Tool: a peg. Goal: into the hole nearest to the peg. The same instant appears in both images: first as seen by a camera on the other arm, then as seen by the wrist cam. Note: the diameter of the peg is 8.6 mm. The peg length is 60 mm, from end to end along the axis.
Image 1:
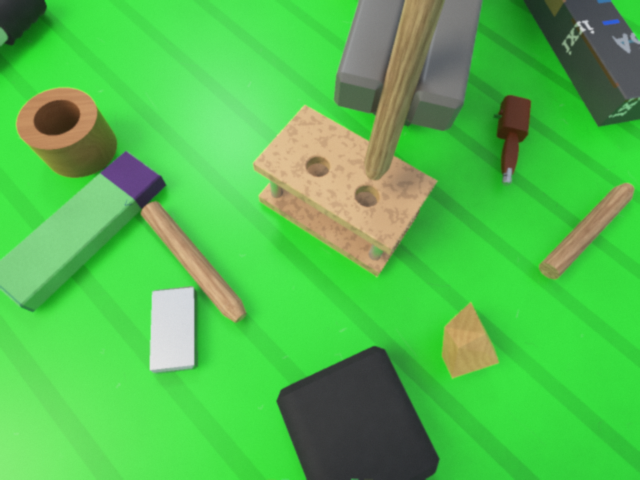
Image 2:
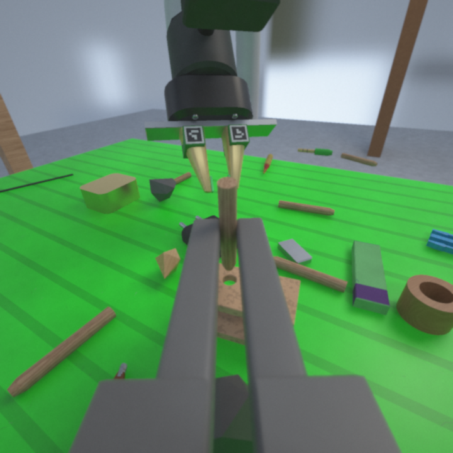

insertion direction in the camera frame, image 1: [-0.05, 0.39, 0.92]
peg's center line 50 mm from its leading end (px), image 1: x=416, y=29
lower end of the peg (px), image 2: x=229, y=267

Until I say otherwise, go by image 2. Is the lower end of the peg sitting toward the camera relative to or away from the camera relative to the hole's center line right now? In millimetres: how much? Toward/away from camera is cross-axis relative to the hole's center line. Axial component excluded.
toward, 2 mm

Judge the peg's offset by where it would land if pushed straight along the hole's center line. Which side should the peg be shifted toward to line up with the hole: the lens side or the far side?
the far side

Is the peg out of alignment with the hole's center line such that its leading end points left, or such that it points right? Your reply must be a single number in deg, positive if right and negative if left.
0

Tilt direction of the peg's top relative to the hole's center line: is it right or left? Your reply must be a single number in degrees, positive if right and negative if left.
0
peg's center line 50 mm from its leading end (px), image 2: x=227, y=200

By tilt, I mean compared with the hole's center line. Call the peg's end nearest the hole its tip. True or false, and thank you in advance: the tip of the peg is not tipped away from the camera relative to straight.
False

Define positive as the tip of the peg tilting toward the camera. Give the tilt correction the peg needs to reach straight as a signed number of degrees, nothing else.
12
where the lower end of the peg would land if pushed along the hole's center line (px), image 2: x=229, y=281
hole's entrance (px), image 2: x=229, y=279
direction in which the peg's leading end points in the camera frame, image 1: [-0.10, 0.56, 0.82]
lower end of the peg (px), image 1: x=373, y=174
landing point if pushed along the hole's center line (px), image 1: x=368, y=191
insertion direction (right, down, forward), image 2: [0.02, 0.84, 0.54]
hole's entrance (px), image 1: x=367, y=195

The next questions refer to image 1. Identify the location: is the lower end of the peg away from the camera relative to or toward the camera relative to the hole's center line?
away
